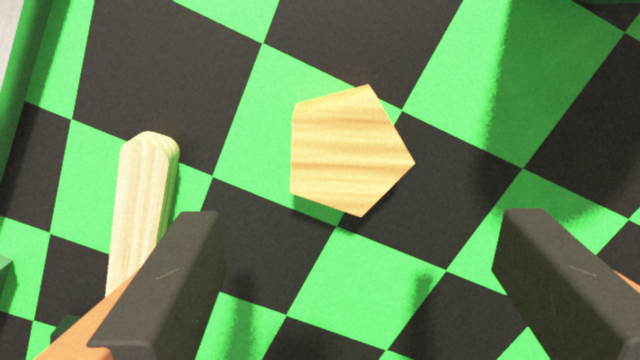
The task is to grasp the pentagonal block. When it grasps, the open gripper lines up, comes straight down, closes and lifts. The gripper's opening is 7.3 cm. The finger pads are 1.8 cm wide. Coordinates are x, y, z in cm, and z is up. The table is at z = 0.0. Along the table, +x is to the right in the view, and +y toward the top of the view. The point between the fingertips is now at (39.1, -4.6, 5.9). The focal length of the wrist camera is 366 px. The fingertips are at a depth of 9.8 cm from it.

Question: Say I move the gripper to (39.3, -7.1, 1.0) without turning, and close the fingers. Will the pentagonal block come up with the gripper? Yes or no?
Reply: No

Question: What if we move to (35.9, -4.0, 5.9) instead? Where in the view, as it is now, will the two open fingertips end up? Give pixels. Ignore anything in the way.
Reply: (99, 226) and (377, 224)

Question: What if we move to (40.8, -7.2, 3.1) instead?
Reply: (296, 259) and (495, 257)

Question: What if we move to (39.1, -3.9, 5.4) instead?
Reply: (225, 211) and (493, 209)
